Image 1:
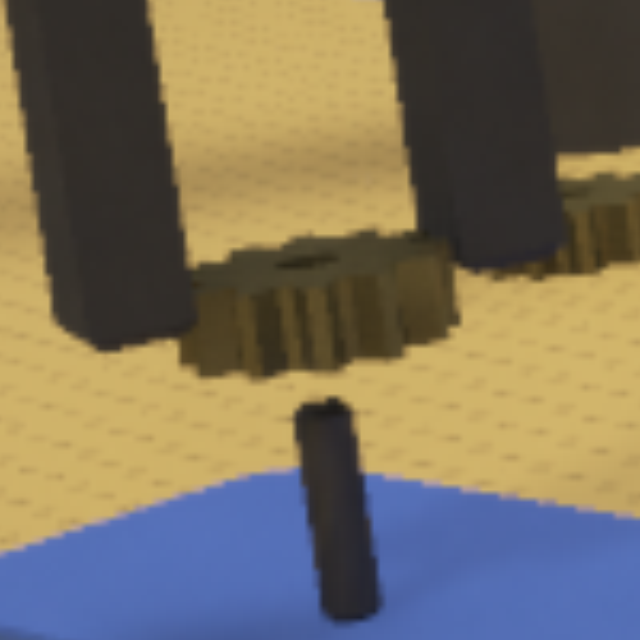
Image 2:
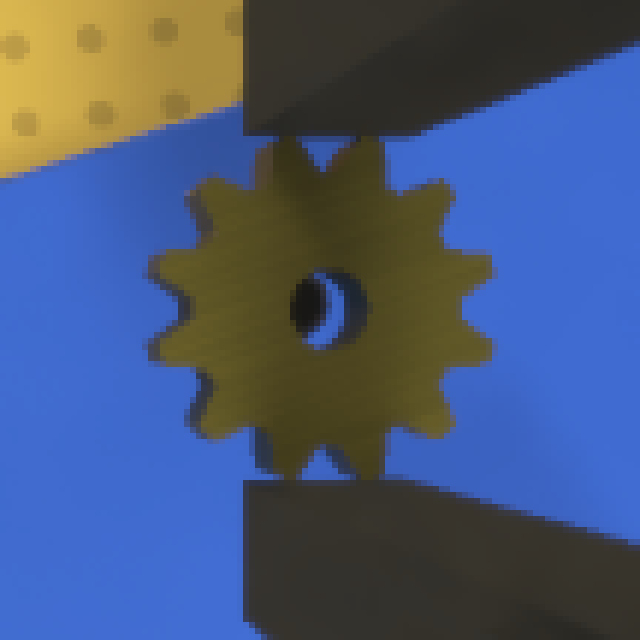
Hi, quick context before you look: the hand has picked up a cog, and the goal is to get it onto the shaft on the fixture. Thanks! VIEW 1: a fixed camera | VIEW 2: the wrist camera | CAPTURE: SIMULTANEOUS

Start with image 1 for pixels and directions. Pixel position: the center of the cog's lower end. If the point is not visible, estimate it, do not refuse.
(320, 345)
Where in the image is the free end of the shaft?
(321, 403)
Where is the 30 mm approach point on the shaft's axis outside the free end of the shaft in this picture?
(278, 126)
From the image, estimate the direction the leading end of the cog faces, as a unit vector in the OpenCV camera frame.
[0.15, 0.99, 0.06]
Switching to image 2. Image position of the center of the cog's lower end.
(307, 310)
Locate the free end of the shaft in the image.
(298, 303)
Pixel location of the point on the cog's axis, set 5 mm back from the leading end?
(319, 309)
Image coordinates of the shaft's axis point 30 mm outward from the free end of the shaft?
(381, 294)
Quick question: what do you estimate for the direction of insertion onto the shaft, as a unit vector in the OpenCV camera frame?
[-0.19, -0.02, 0.98]
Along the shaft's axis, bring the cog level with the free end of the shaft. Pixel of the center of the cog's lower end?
(292, 311)
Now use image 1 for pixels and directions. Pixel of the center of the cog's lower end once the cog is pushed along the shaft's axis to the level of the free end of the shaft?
(329, 403)
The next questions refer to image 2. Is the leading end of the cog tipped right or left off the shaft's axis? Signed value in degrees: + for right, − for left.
0
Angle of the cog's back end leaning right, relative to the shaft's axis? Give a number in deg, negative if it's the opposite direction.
0
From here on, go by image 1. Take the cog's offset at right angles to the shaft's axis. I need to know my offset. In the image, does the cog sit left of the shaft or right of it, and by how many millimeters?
Right of it, 0.9 mm
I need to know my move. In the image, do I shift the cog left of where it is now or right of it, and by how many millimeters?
Left of it, 0.9 mm
